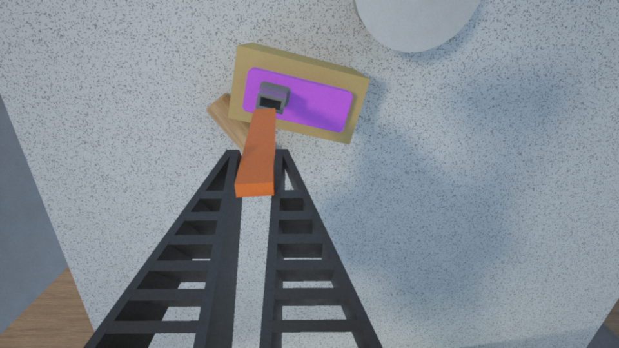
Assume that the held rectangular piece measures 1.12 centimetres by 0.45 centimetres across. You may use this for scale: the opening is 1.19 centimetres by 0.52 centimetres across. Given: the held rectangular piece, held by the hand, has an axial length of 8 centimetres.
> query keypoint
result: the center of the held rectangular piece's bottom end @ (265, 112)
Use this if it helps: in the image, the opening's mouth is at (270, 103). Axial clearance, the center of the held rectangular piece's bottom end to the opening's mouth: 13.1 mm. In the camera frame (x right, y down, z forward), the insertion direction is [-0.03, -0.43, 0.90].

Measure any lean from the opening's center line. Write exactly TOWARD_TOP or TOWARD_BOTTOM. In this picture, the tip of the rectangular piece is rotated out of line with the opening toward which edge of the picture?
TOWARD_TOP
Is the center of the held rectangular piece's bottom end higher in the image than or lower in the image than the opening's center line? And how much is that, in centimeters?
Lower, 0.2 cm
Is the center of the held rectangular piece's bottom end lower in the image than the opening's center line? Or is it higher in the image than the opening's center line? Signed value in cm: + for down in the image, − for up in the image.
0.2
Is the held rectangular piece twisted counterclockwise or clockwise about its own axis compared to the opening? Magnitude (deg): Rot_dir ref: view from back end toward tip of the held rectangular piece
Counterclockwise, 14°
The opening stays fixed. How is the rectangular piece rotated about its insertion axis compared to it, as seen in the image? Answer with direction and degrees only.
counterclockwise 14 degrees
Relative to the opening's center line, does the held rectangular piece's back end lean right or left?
Right
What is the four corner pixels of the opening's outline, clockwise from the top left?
(260, 97), (281, 101), (279, 110), (259, 105)
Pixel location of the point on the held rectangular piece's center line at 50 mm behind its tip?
(260, 149)
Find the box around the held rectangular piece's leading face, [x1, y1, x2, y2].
[254, 108, 275, 117]
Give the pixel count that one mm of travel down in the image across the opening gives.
1.8
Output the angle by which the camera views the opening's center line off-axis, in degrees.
13°
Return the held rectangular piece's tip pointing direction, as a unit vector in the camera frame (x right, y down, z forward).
[-0.09, -0.47, 0.88]
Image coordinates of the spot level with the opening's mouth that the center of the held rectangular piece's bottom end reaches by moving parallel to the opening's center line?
(267, 107)
